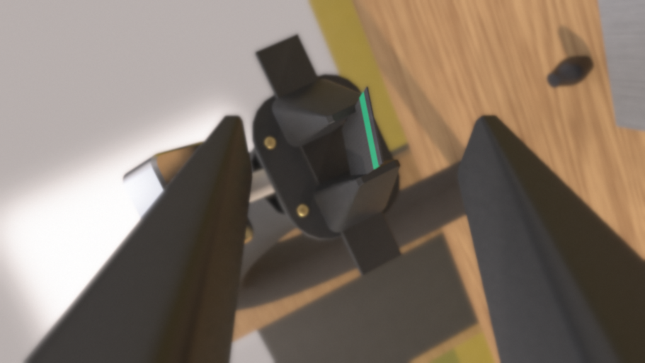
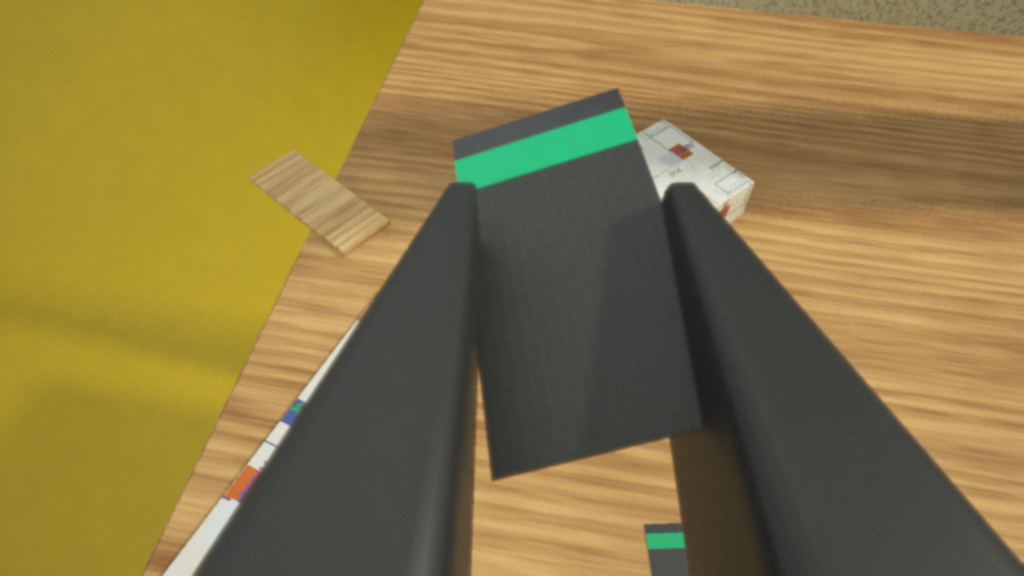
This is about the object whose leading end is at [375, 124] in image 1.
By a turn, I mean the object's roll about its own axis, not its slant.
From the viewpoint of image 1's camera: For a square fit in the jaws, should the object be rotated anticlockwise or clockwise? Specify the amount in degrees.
16° anticlockwise

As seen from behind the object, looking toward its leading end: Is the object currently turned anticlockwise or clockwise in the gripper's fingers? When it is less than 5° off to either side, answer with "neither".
anticlockwise

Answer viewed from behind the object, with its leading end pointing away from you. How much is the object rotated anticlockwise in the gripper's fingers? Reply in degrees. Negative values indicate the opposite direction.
16

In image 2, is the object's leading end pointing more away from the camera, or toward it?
away
